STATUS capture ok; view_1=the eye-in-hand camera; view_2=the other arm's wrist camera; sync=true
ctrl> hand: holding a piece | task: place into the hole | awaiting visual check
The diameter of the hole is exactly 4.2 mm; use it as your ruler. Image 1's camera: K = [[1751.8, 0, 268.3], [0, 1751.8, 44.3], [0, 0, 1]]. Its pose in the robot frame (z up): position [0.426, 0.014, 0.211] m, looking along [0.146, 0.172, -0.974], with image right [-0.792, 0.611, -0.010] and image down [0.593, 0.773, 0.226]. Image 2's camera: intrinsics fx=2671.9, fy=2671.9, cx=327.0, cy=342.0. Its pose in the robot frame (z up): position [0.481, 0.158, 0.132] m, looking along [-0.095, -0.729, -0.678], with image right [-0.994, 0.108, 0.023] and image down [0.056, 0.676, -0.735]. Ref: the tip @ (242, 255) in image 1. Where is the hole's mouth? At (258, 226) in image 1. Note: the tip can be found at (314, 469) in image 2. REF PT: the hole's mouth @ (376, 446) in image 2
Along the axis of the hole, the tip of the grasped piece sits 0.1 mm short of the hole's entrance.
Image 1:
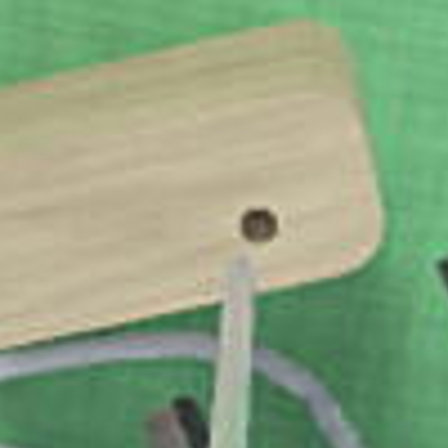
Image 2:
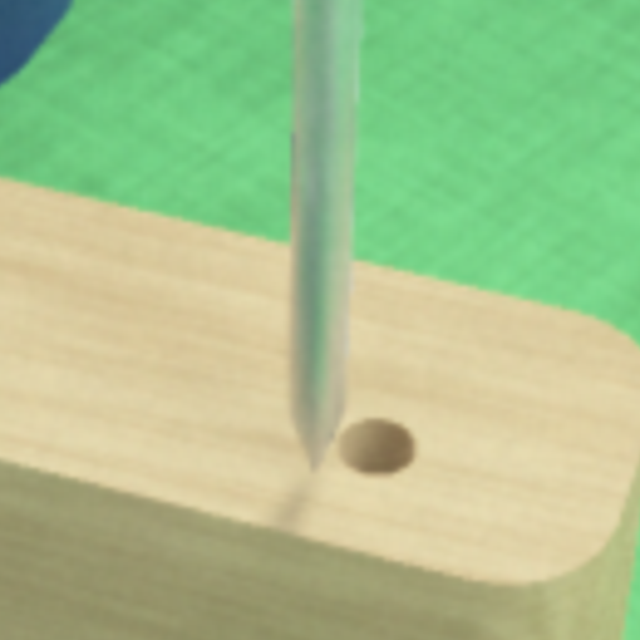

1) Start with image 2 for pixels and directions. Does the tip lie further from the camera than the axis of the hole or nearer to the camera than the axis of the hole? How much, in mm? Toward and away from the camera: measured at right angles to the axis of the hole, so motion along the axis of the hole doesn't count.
Nearer, 2 mm
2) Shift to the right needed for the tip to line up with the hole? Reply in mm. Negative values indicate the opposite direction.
+3
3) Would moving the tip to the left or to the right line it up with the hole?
Right
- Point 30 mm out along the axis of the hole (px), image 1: (253, 335)
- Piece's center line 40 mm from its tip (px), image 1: (230, 418)
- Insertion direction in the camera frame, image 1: [0.01, -0.23, 0.97]
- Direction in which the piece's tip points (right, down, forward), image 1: [0.01, -0.23, 0.97]
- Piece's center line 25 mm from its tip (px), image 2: (325, 77)
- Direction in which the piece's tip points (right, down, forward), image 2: [-0.02, 0.73, 0.68]
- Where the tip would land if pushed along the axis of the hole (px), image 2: (314, 471)
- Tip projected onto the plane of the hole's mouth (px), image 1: (242, 254)
